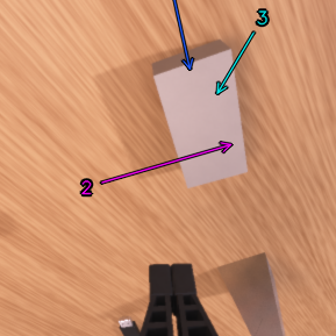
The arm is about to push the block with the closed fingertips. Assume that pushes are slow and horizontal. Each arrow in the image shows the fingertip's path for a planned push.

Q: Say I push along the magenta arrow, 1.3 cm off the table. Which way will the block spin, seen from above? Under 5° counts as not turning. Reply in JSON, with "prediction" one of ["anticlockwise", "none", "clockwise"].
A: {"prediction": "anticlockwise"}
